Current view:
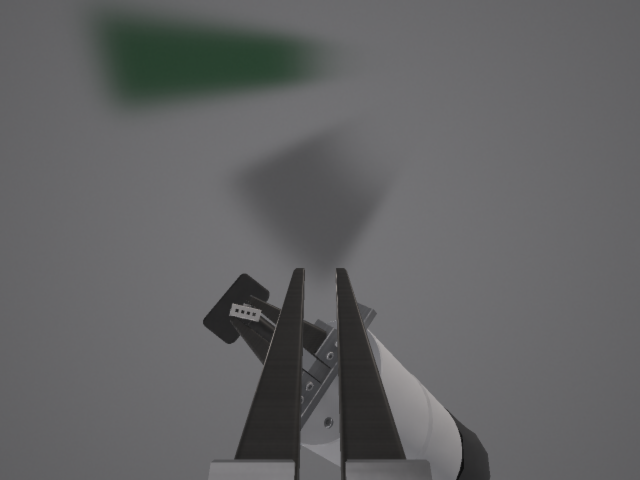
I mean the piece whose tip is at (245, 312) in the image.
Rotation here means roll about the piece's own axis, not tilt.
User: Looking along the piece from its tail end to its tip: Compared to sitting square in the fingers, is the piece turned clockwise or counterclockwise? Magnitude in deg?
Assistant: 24° clockwise
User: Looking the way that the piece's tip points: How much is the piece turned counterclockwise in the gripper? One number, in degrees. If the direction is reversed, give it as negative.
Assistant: -24
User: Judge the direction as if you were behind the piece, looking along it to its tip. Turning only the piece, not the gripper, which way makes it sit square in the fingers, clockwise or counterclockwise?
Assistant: counterclockwise
